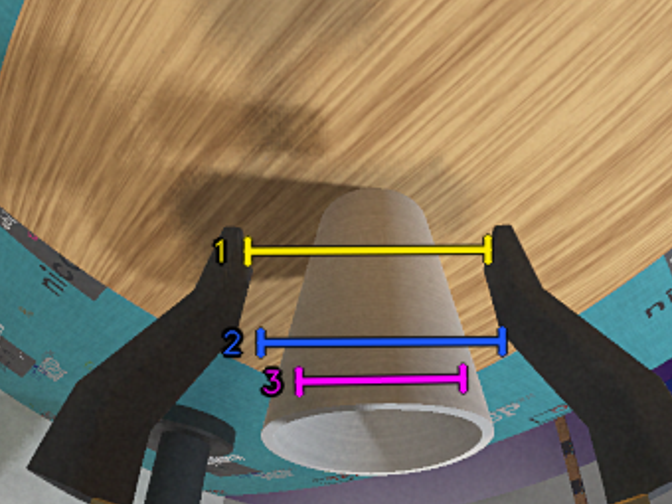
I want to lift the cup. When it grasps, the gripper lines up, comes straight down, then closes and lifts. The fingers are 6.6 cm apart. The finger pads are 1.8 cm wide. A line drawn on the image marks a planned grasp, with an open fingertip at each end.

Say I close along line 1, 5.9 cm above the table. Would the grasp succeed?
No.
